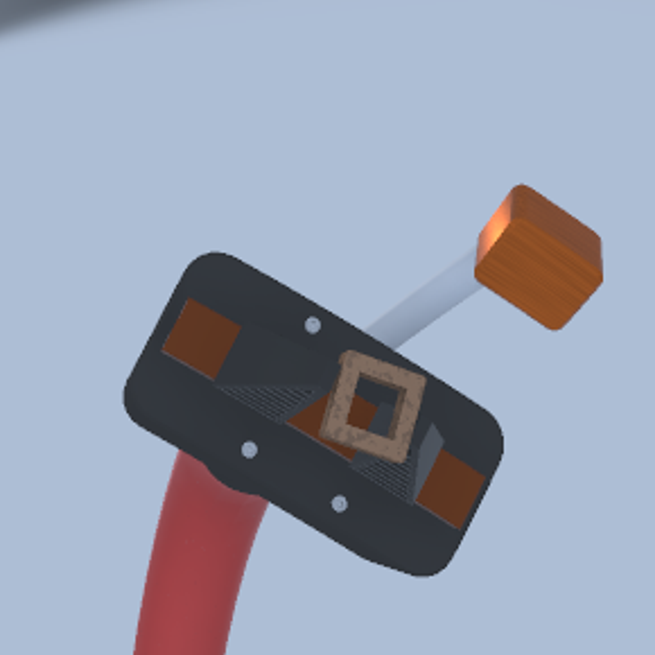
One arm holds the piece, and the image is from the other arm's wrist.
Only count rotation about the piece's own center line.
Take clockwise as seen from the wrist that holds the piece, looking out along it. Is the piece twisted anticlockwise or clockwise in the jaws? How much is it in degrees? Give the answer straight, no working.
Clockwise, 12°
